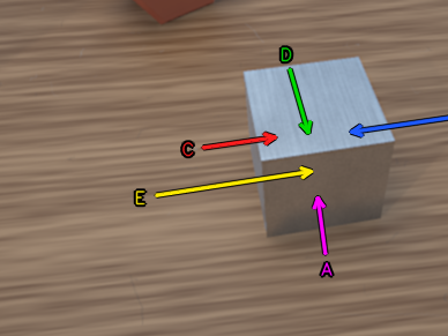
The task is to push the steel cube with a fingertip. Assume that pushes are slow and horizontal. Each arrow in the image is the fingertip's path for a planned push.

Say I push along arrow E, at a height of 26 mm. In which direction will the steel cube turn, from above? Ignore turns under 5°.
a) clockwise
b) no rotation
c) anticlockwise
c

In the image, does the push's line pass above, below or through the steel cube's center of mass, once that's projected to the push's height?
Below it

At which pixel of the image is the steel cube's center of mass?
[313, 146]

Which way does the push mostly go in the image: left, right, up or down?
right

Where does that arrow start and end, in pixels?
From [156, 195] to [311, 171]
